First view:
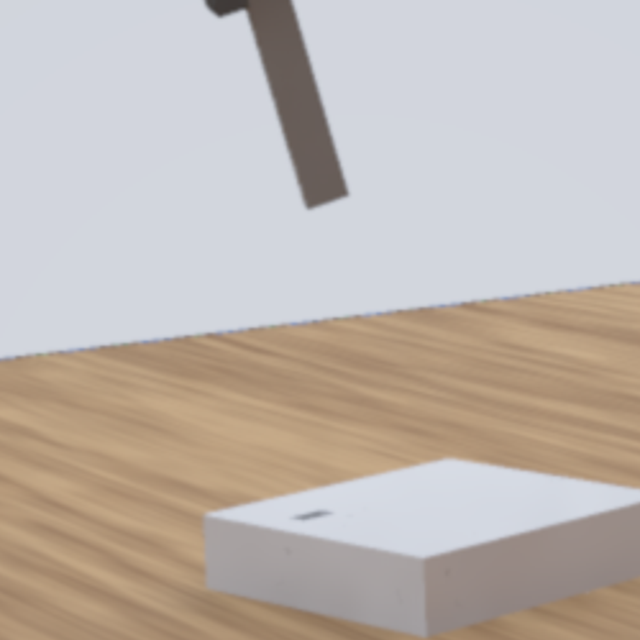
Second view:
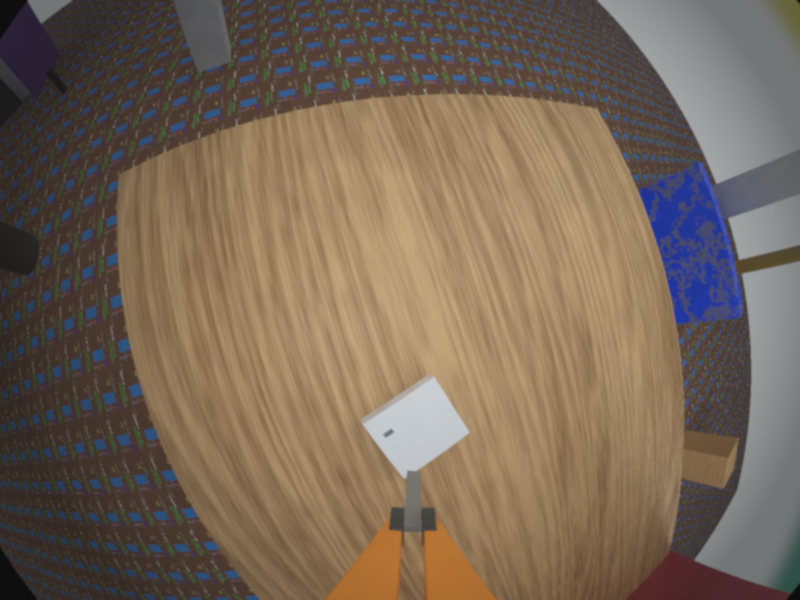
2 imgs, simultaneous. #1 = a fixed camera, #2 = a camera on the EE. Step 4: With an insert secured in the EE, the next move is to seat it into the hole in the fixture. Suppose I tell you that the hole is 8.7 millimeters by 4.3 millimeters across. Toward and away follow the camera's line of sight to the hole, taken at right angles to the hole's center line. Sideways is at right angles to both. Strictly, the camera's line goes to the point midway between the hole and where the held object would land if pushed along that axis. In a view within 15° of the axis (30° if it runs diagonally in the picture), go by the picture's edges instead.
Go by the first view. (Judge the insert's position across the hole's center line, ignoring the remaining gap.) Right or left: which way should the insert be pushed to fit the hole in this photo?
It should be pushed to the left.
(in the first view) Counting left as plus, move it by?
5.3 mm
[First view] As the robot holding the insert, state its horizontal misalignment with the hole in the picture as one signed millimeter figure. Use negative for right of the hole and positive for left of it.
-5.3 mm
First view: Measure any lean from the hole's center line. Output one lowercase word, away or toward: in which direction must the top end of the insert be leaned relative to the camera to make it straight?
away
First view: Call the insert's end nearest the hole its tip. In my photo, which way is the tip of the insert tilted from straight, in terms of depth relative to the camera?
Away from the camera
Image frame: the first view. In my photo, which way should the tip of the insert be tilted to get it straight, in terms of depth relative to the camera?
Toward the camera
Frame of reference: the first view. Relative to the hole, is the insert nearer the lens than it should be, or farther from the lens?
Nearer
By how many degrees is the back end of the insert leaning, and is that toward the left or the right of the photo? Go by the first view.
13.8°, toward the left.
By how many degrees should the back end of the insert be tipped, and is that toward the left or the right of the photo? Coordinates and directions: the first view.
13.8°, toward the right.
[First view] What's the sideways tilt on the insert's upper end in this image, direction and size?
Left, 13.8°
